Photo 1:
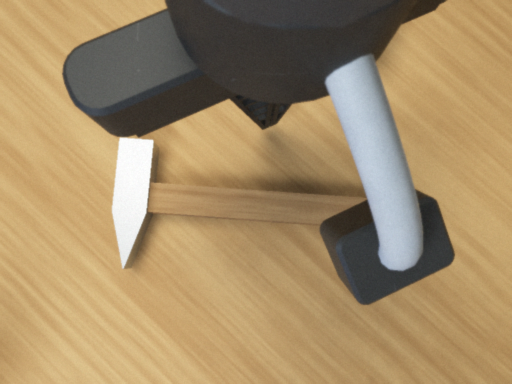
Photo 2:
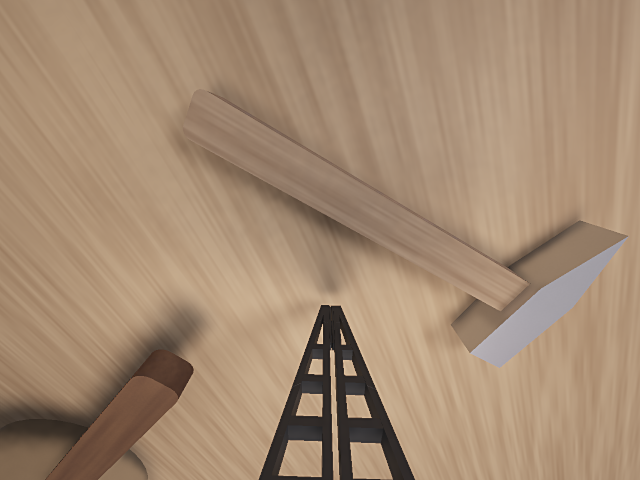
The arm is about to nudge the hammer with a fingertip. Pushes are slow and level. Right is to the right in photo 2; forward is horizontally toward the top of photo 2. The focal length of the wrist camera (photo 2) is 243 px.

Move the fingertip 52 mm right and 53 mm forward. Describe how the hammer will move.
It slides, and turns clockwise by about 30° (seen from above).

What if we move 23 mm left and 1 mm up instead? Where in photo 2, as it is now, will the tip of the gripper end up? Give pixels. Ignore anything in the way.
[285, 309]

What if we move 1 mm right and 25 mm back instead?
[332, 345]
